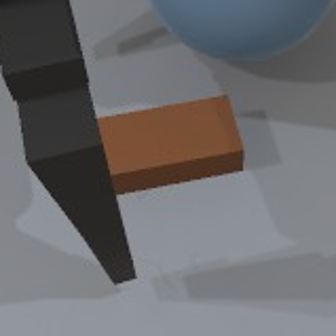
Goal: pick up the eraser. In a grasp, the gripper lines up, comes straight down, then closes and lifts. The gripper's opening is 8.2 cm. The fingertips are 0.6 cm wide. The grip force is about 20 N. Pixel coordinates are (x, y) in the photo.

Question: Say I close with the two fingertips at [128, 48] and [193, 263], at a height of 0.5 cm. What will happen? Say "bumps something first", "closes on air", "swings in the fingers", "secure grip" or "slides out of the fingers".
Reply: secure grip
